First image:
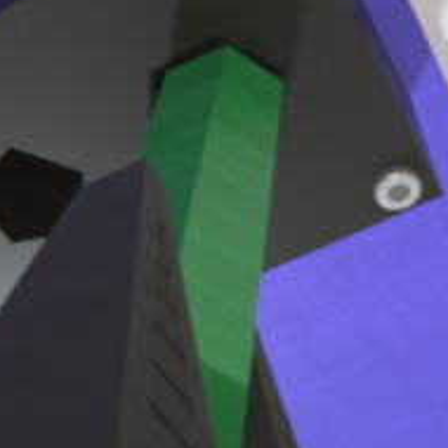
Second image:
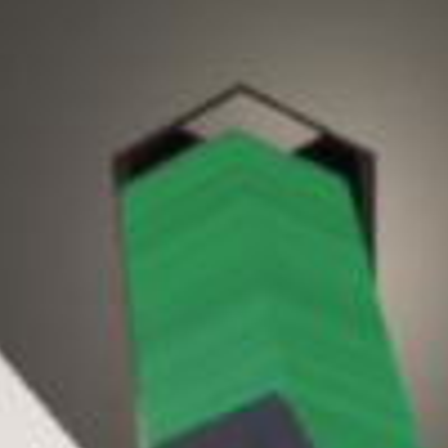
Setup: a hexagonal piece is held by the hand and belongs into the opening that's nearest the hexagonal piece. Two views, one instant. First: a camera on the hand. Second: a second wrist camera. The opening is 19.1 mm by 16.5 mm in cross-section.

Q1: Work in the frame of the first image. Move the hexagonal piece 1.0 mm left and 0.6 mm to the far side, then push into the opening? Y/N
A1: No. Tilt the hexagonal piece's rear end 8° right and 4° to the far side, pivoting on its tip. Turn it 2° counterclockwise, as seen from its rear end. Then make that move, and slide it straight in.
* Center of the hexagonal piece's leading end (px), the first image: (222,106)
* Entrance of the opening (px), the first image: (215,105)
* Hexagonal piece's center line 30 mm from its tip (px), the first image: (196,231)
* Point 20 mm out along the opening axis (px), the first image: (220,189)
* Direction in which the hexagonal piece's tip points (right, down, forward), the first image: [0.14, -0.62, 0.77]
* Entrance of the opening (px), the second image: (246,223)
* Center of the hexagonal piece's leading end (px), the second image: (232,242)
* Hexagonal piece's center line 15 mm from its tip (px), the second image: (256,367)
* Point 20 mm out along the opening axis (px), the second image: (236,380)
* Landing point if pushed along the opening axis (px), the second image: (233,231)
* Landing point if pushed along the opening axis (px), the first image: (222,100)

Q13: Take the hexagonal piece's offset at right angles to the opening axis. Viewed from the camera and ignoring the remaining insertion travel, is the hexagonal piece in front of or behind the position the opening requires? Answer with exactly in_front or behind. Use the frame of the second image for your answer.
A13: behind

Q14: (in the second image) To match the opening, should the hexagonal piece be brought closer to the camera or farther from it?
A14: Closer

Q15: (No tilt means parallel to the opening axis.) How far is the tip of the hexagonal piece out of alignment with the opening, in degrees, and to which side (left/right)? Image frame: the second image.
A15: 8 degrees, left

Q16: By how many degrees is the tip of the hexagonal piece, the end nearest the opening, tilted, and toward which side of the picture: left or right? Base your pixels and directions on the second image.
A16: 8° to the left
